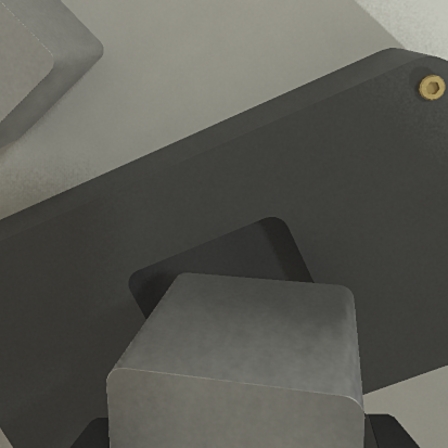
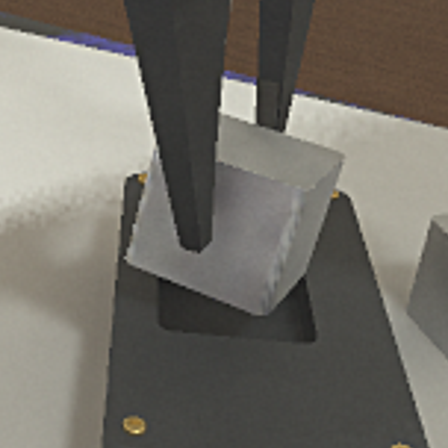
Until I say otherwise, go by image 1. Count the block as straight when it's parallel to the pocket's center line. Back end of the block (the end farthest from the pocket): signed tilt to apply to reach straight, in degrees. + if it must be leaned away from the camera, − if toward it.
4°
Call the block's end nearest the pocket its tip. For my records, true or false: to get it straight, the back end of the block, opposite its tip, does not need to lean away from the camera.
False
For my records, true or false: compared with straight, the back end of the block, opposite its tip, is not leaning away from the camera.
True
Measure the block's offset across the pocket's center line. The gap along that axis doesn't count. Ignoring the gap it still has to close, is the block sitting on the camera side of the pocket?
No
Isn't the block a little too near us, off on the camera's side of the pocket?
No
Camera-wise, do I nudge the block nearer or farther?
nearer
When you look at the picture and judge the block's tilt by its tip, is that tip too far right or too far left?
The tip is too far right.
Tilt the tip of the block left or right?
Left
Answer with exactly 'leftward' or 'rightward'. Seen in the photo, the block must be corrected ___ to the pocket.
leftward
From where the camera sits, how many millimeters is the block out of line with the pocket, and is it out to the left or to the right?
4.7 mm, to the right
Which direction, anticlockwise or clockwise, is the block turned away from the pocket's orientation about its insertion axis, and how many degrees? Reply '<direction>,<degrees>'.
clockwise,24
